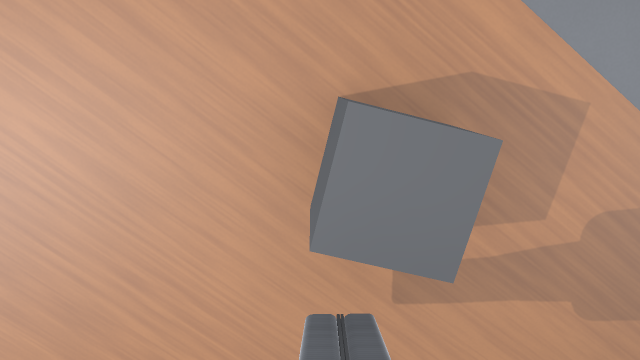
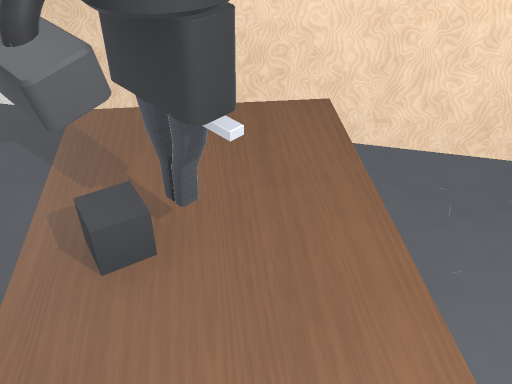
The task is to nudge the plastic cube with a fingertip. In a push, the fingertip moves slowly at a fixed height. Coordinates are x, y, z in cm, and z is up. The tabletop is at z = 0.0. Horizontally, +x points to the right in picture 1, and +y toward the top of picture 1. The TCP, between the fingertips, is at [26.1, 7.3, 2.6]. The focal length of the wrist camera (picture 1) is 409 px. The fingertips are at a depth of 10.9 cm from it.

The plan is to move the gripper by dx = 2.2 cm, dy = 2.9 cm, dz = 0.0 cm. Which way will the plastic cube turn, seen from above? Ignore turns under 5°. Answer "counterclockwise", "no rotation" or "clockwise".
counterclockwise

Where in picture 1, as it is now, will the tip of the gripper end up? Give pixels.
[430, 234]

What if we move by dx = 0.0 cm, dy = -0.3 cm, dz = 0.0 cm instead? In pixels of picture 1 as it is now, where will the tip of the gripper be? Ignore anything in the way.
[339, 348]

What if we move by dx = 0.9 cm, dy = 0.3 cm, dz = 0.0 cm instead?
[375, 325]
